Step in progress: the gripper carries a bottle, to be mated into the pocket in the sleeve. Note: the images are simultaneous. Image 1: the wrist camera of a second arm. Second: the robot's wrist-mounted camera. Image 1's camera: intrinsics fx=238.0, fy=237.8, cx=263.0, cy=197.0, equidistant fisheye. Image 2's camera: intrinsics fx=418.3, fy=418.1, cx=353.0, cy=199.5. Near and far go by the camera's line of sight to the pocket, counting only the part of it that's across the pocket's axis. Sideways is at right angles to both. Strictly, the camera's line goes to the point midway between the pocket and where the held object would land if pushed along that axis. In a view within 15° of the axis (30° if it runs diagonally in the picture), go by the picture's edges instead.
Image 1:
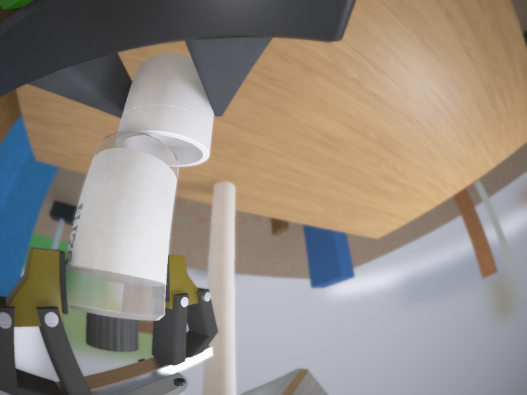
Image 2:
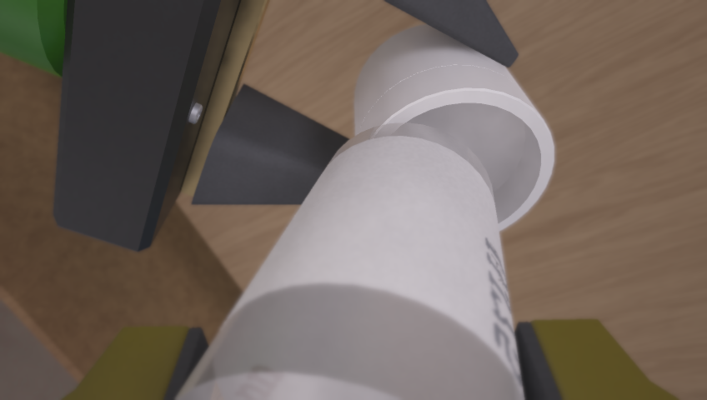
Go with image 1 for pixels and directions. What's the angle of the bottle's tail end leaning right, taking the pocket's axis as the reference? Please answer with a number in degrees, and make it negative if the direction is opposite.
-4.9

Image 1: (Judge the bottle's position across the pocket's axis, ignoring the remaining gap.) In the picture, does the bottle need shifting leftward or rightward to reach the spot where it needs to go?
It needs shifting rightward.

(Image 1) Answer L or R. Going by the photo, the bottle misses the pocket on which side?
L

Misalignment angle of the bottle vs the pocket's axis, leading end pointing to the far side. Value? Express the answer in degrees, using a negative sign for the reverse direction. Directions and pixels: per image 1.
16.1

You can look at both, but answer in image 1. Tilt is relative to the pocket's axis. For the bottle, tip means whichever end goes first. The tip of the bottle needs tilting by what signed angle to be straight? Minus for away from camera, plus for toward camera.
+16.1°

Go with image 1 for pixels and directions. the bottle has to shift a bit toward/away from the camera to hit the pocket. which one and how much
away, 6.0 mm

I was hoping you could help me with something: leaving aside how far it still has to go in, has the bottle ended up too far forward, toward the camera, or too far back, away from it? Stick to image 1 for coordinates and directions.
forward

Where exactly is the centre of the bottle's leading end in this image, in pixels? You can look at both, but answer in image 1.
(138, 157)

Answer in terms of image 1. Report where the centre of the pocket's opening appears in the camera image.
(162, 152)

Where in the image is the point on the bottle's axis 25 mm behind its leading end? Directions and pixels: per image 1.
(125, 208)

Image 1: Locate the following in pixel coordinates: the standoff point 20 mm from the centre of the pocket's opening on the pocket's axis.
(156, 193)

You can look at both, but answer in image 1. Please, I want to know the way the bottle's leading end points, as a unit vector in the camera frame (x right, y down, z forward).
[-0.04, -0.89, 0.45]

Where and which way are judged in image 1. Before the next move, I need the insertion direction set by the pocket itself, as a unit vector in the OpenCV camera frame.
[0.02, -0.98, 0.18]

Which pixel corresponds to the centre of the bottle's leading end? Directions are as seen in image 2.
(405, 200)

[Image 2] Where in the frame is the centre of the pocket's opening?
(453, 179)

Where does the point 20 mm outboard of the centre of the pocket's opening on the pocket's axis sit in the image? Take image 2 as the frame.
(472, 239)

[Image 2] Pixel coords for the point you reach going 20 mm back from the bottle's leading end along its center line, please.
(393, 251)

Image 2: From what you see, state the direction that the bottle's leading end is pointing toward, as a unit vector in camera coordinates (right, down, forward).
[0.21, -0.48, 0.85]

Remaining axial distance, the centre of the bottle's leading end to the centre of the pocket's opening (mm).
6.1 mm

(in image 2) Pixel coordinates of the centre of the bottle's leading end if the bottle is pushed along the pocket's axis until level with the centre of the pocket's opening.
(402, 184)

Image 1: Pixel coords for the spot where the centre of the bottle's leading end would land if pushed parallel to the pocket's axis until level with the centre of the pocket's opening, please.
(140, 144)
